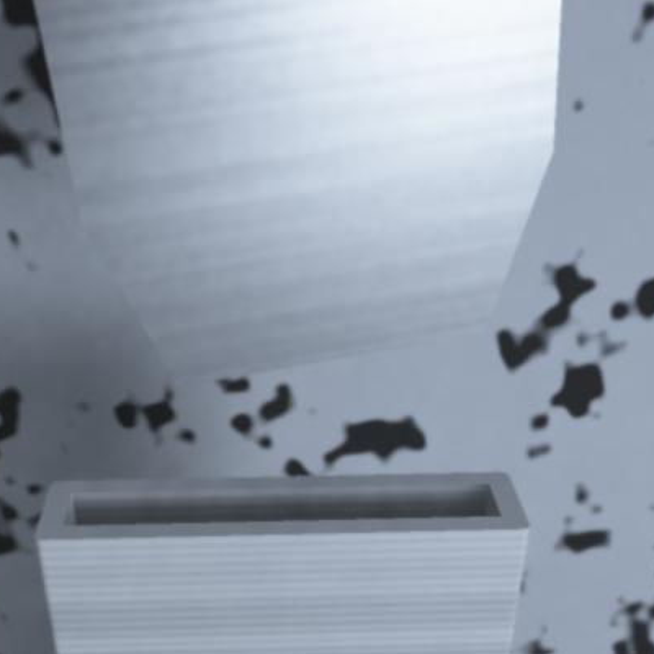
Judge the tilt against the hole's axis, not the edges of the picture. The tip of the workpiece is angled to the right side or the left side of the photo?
It is angled to the right side.
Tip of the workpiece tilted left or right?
Right
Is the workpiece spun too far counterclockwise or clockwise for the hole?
Counterclockwise
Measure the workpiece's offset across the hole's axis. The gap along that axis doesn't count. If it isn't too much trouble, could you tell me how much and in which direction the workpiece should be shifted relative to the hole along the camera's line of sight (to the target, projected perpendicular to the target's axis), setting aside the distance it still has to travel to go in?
0.8 mm toward the camera
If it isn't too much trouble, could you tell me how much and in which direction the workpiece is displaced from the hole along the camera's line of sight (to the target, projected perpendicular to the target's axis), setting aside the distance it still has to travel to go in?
0.8 mm away from the camera
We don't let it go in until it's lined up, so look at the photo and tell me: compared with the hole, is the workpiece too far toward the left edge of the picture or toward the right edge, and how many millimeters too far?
Toward the right edge, 2.4 mm
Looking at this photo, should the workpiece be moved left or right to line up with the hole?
It should be moved left.
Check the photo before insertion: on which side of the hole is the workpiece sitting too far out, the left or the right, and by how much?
The right, 2.4 mm
